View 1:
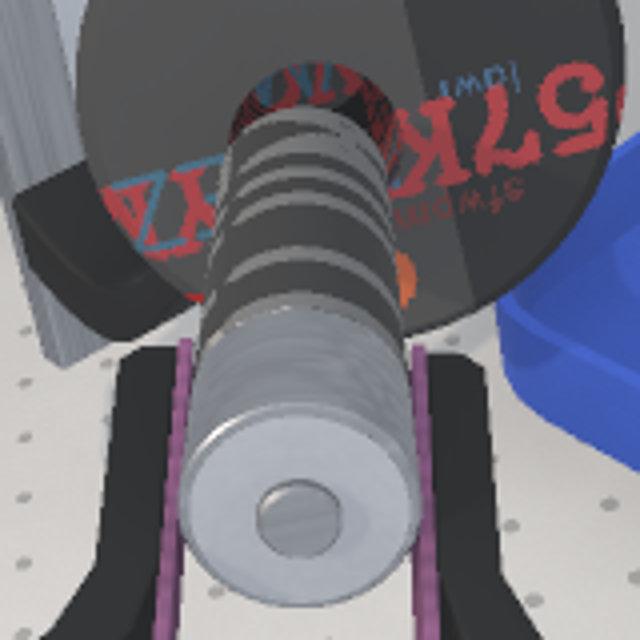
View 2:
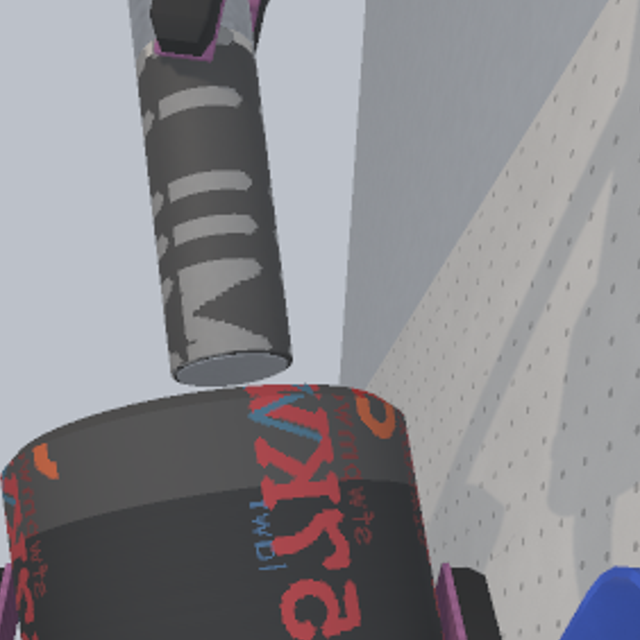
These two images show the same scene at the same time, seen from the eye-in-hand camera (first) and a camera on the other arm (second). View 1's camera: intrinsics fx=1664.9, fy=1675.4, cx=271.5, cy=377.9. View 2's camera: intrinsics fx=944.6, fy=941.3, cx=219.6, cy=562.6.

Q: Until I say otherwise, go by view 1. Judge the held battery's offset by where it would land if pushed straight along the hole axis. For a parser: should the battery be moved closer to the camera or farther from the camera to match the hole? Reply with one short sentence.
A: It should be moved closer to the camera.
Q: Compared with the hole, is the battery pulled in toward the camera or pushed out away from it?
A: Pushed out
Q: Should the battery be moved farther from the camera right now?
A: No
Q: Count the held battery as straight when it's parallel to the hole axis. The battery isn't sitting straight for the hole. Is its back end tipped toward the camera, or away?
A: Away
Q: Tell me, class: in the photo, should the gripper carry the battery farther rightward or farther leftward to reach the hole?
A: It should carry it farther rightward.
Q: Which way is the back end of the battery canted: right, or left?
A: It's canted left.
